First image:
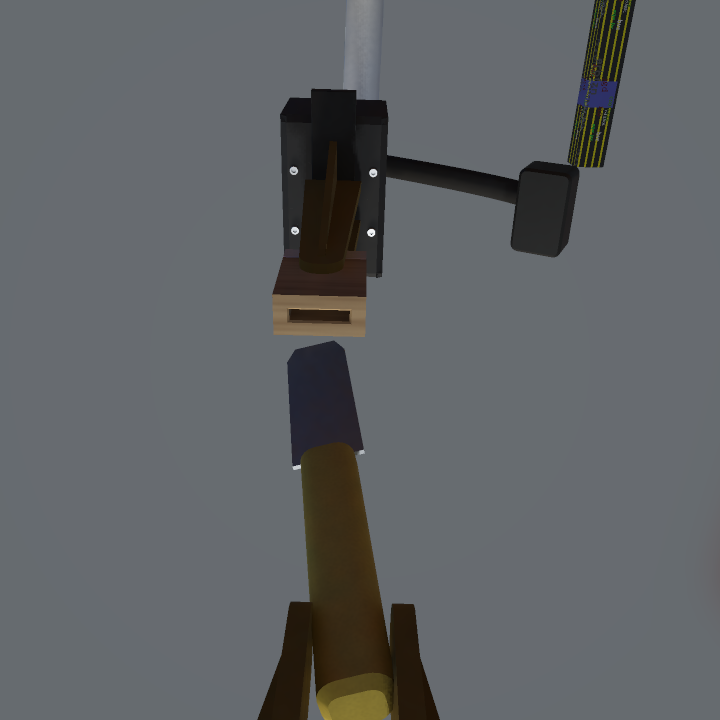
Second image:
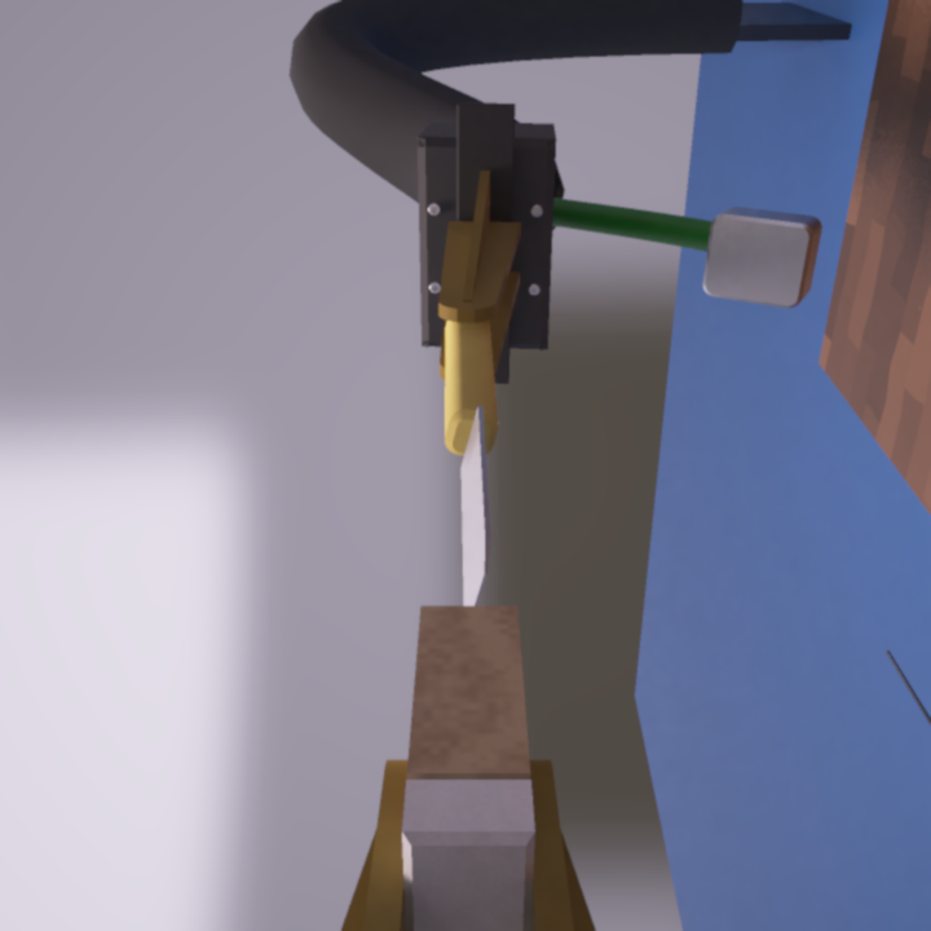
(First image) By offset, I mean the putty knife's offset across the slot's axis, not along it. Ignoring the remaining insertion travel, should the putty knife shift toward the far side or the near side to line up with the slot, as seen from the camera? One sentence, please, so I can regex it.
It should shift toward the far side.

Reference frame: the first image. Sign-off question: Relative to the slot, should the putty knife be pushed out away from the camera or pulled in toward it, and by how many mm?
Out away from the camera, 2 mm

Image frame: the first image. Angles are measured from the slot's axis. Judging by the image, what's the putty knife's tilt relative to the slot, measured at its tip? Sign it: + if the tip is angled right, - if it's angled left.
-7°

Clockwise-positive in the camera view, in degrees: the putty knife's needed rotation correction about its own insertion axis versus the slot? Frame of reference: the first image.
13°

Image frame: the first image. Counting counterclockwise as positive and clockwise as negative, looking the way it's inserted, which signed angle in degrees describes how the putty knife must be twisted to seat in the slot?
-13°

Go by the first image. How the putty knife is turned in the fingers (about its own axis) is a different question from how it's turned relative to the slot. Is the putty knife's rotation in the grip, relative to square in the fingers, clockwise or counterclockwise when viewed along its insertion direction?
Counterclockwise
